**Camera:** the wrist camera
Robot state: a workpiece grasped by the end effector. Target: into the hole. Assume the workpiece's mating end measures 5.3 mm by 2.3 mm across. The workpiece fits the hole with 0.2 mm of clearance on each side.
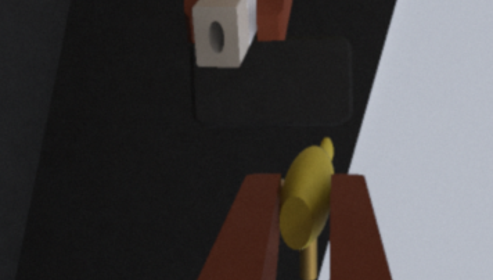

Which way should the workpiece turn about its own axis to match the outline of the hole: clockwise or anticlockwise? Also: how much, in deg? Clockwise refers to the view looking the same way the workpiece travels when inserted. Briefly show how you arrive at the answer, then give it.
Across its tip, its midline runs from [320, 150] to [333, 151]
Matched to the hole, that would run from [320, 150] to [333, 151]
So it's rolled about 0°
So: 0°
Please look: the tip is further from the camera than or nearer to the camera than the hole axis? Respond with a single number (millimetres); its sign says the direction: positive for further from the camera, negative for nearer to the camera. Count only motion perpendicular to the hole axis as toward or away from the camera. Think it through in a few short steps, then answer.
Tip at [327, 150], hole at [216, 37]
Gap along the axis ≈ 0.4 mm
Pushed straight in, it lands at [327, 149]
Its miss has a component of 71.5 px further from the camera
Scale that way ≈ 5.2 px/mm
Offset = 71.5 / 5.2 = 13.8 mm
So: 13.8
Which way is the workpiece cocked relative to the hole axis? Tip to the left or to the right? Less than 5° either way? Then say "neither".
right
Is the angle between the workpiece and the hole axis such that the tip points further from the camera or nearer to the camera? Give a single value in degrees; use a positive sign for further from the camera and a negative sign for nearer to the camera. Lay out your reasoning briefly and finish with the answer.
If it were straight, the workpiece would be seen about 25° from end-on
It's seen about 22° from end-on
Its back end leans 25 - 22 = 3° nearer to the camera, so its tip points further from the camera
So: 3
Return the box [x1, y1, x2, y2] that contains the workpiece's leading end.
[320, 137, 333, 163]
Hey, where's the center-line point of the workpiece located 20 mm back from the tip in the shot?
[308, 193]
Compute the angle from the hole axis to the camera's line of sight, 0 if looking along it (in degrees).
20
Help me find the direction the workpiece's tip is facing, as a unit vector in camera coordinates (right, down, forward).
[0.11, -0.39, 0.91]
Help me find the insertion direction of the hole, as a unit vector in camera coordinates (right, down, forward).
[0.02, -0.47, 0.88]
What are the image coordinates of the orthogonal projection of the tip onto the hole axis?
[216, 38]
